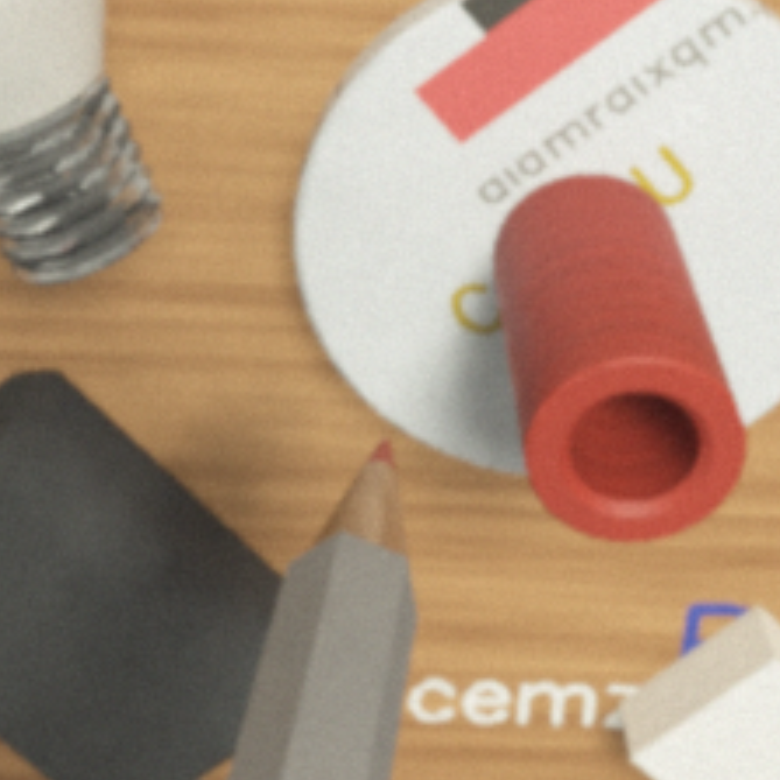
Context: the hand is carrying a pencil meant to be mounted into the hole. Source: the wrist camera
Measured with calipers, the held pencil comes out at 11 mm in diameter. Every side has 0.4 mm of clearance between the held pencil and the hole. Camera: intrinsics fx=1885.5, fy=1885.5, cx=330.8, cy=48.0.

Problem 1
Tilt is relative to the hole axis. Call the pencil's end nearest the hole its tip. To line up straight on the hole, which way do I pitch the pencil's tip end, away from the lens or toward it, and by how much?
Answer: Toward the lens, 3°
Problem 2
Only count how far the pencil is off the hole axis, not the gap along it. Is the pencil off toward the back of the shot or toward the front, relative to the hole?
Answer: Toward the front
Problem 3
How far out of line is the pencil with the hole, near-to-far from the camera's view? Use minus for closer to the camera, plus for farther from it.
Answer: -5 mm
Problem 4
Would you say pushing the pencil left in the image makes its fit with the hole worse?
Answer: Yes
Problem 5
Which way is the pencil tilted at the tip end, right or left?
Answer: Right
